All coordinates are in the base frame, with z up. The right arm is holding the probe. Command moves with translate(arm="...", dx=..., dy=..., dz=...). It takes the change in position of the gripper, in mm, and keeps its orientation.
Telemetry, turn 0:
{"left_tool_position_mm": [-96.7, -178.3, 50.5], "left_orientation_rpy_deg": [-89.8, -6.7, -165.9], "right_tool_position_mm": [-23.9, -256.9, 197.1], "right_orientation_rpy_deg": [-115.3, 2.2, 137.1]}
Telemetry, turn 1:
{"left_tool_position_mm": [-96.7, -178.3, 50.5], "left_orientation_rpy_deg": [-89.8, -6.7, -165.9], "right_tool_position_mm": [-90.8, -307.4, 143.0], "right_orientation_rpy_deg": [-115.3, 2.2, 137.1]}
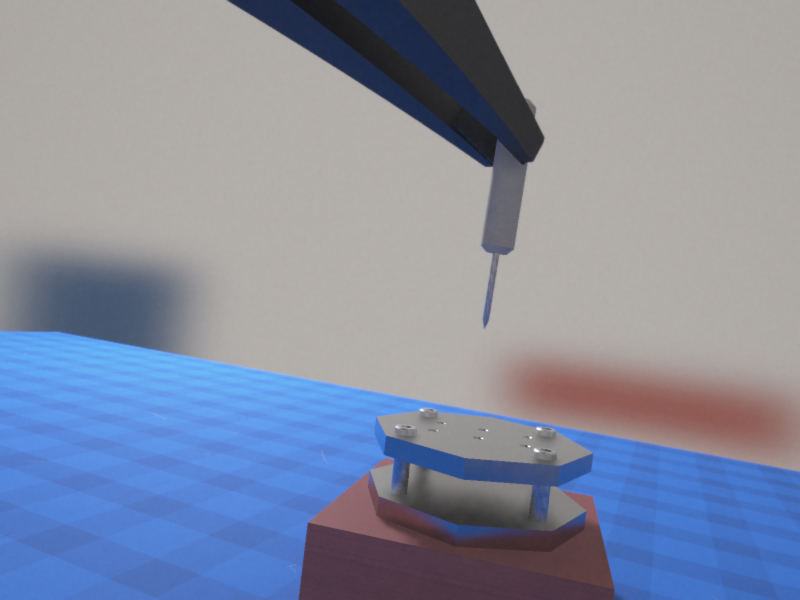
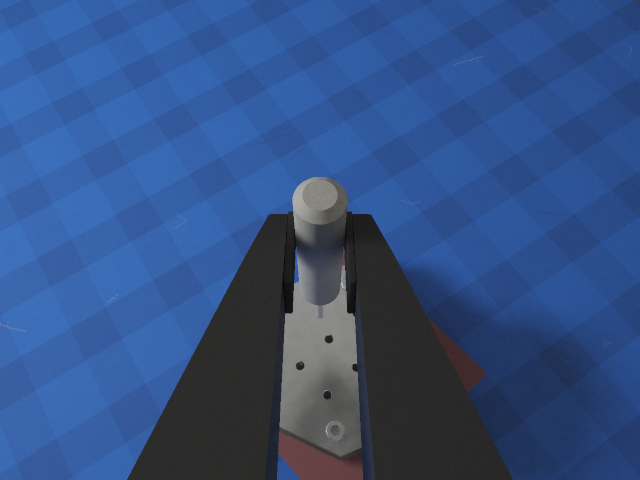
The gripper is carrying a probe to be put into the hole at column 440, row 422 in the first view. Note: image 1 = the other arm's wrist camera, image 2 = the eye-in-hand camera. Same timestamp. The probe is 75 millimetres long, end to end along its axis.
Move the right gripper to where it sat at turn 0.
translate(arm="right", dx=66.9, dy=50.5, dz=54.1)

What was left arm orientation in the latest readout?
[-89.8, -6.7, -165.9]
